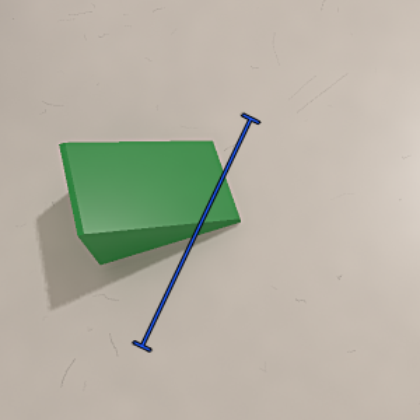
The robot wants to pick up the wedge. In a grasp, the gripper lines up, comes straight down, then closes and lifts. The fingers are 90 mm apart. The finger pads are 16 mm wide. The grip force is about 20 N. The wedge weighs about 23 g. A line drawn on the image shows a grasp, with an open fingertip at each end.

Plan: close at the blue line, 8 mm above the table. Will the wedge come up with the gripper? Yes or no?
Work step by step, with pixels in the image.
Open fingertips: [142, 346] and [250, 118]
Way in: clear.
The fingers overlap it by 6 mm from their tips.
They meet a corner or a slope.
That's too steep for friction to hold.
Answer: No
